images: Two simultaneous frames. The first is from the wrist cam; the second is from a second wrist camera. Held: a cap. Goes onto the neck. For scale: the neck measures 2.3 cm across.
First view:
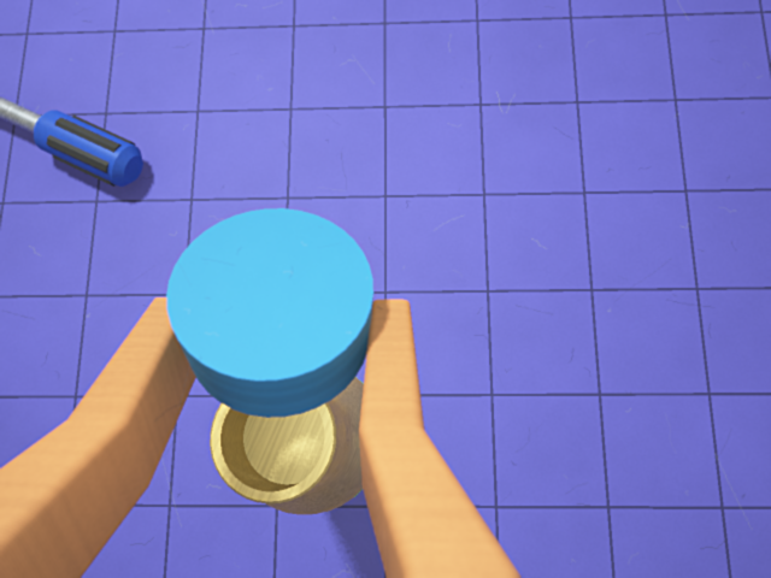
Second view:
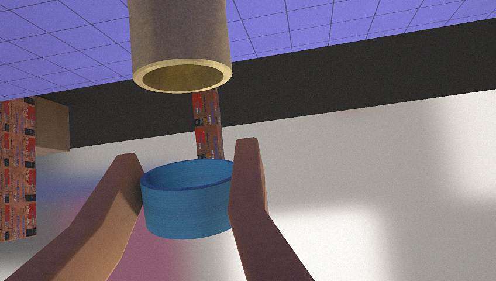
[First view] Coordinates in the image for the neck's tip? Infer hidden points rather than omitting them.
(272, 436)
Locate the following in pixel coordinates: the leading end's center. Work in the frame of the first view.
(279, 332)
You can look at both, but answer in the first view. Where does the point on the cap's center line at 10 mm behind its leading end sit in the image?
(273, 297)
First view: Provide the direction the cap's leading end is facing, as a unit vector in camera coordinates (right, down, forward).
[-0.05, 0.54, 0.84]
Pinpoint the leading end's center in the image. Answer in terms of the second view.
(192, 172)
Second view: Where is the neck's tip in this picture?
(183, 79)
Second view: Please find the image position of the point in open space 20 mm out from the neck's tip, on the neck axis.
(190, 163)
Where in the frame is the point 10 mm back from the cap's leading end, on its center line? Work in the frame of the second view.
(195, 206)
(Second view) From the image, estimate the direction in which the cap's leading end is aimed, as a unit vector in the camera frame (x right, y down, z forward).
[-0.07, -0.98, -0.21]
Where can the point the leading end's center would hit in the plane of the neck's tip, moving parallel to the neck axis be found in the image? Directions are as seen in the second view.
(186, 98)
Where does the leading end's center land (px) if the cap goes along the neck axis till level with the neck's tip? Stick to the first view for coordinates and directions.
(303, 349)
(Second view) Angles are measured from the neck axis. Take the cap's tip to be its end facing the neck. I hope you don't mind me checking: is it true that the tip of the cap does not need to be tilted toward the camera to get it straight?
Yes
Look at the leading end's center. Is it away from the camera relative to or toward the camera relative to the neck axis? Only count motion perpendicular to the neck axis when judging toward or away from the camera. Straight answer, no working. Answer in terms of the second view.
Away
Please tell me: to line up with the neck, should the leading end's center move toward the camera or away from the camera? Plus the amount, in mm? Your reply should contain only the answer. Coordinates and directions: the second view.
16.5 mm toward
